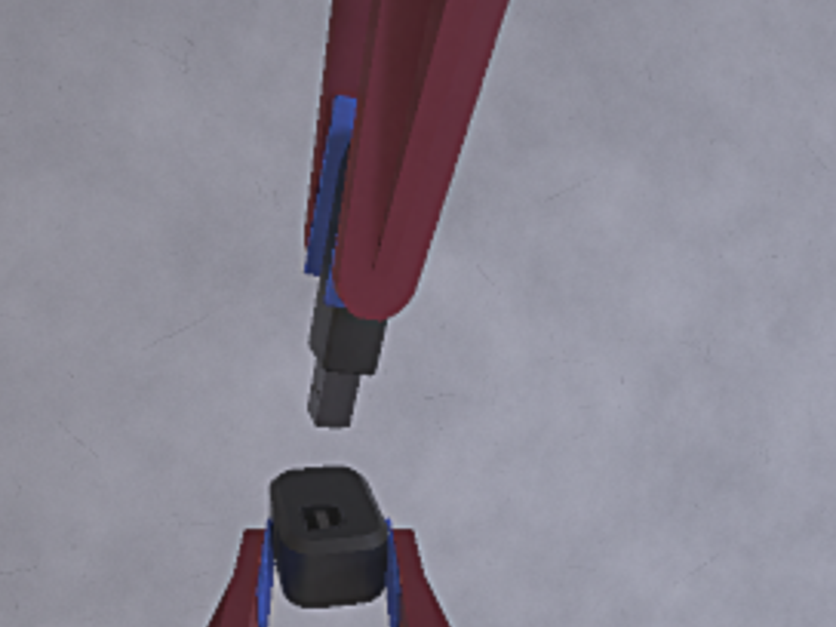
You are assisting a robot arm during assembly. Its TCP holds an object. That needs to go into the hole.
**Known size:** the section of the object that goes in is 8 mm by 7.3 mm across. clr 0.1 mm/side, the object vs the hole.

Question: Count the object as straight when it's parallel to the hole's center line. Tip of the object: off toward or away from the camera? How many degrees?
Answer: Toward, 5°

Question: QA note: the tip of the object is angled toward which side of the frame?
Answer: Left

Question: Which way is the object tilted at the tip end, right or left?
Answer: Left

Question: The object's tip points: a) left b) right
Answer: a

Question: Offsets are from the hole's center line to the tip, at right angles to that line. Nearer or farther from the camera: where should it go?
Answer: nearer

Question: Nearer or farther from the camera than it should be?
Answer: farther
